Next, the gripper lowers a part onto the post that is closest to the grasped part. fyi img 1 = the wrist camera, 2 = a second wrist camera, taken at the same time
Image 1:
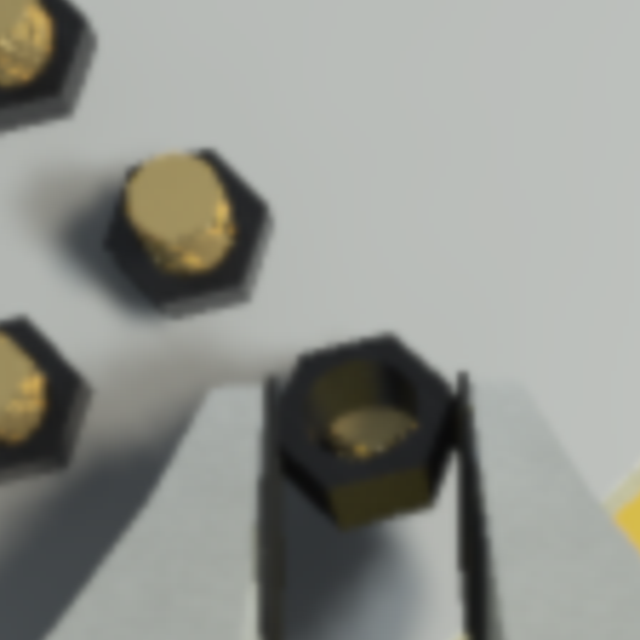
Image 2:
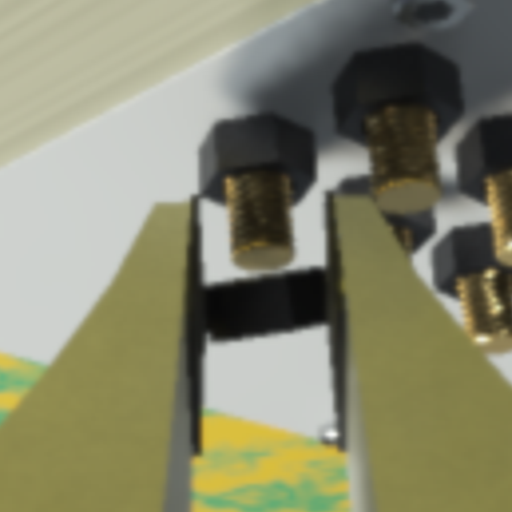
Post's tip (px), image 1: (369, 401)
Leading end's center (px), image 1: (372, 455)
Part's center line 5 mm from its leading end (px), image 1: (360, 409)
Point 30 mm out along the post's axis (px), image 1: (346, 287)
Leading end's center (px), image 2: (261, 274)
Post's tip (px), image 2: (263, 260)
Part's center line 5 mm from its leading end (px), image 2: (271, 332)
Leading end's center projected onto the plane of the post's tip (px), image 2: (259, 242)
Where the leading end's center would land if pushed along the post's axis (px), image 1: (374, 463)
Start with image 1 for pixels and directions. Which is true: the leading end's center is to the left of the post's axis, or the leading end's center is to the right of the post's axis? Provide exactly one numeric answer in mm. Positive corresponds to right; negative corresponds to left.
0.3
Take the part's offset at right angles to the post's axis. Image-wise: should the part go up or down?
Up
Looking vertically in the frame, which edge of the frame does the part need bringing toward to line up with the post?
The top edge
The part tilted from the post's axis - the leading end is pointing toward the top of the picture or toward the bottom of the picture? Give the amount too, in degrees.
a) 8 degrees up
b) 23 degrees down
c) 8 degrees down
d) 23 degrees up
b
